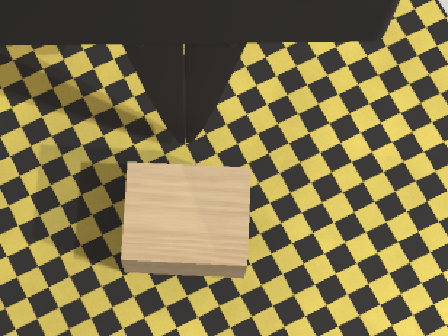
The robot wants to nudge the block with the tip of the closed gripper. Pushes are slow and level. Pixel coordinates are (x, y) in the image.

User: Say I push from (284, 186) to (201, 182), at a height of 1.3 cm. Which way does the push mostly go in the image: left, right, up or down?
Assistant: left

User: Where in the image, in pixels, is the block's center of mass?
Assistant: (186, 221)

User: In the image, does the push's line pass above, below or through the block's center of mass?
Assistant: Above it

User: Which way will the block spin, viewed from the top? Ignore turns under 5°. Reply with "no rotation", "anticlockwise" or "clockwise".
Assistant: anticlockwise
